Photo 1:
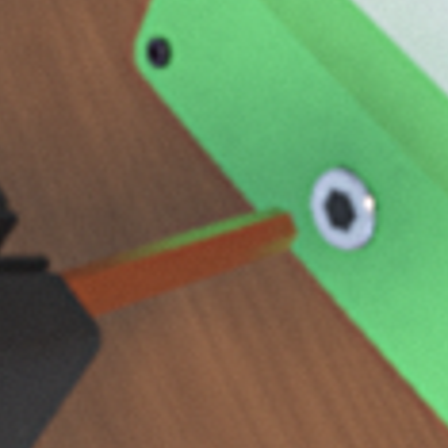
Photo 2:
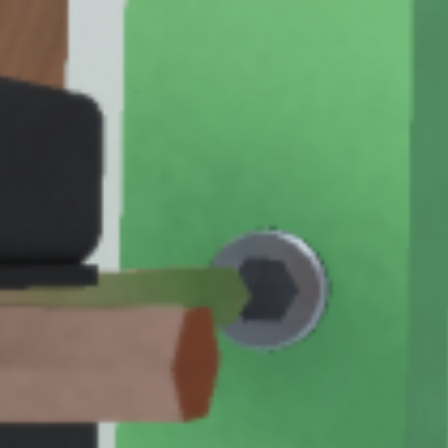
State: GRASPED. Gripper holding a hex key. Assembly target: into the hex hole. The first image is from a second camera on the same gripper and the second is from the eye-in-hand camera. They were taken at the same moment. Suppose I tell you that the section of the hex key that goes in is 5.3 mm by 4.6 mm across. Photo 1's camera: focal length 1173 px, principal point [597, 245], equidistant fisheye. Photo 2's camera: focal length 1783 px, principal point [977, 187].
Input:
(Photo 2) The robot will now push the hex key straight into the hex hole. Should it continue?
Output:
Yes. It's lined up and straight, so push it straight in.
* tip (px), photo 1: [284, 227]
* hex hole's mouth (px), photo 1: [339, 210]
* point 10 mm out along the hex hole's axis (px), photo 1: [280, 229]
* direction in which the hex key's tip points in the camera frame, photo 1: [0.52, -0.24, 0.82]
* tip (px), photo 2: [218, 295]
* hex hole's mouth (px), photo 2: [262, 290]
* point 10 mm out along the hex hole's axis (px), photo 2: [218, 295]
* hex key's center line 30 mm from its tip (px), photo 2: [35, 314]
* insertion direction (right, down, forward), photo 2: [-0.06, 0.02, 1.00]
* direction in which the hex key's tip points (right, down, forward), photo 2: [-0.05, 0.02, 1.00]
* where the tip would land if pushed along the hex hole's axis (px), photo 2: [260, 290]
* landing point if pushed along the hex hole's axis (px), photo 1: [340, 209]
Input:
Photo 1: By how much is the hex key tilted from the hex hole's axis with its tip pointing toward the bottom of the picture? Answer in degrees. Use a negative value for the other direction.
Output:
0
